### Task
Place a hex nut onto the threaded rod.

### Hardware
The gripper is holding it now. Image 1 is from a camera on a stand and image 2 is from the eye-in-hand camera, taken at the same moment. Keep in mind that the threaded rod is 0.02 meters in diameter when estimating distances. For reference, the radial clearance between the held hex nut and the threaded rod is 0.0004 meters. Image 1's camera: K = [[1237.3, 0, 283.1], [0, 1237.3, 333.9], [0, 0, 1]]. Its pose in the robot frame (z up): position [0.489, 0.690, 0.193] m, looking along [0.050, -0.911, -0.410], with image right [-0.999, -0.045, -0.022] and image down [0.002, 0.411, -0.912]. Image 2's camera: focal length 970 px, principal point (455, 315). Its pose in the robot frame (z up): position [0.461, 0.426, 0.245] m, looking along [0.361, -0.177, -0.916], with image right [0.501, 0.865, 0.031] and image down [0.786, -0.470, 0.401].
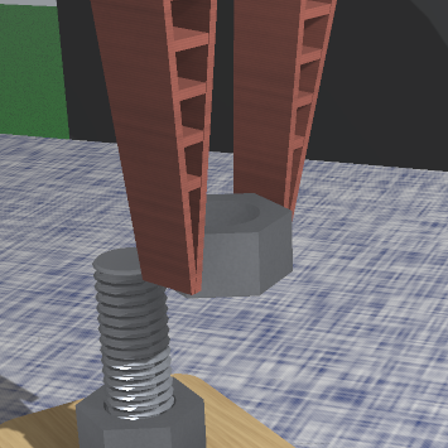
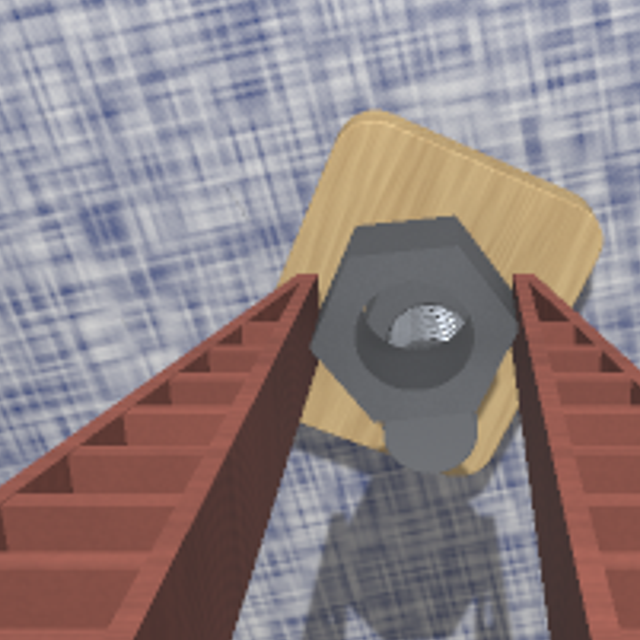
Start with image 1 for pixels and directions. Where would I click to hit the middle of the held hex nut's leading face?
(222, 274)

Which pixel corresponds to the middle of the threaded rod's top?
(128, 258)

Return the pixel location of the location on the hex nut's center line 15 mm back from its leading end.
(220, 220)

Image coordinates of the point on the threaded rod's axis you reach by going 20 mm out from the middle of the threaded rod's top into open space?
(122, 188)

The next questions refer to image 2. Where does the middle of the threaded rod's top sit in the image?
(430, 434)

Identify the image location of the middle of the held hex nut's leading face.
(415, 300)

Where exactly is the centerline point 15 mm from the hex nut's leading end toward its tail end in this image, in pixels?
(414, 332)

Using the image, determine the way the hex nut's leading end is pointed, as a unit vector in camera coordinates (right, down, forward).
[-0.03, -0.40, 0.92]

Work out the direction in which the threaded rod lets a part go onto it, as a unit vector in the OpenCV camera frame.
[-0.03, -0.40, 0.92]

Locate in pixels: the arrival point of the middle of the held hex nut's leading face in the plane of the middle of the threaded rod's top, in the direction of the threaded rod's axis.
(415, 299)

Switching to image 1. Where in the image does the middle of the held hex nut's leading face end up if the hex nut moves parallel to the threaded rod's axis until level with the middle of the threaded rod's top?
(222, 275)

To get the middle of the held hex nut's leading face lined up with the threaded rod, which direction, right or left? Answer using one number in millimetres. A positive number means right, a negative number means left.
-24.8

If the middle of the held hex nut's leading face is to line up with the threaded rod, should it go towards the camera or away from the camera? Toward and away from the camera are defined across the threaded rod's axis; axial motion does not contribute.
Away

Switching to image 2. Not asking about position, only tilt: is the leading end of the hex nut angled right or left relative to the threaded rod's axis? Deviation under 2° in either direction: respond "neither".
neither
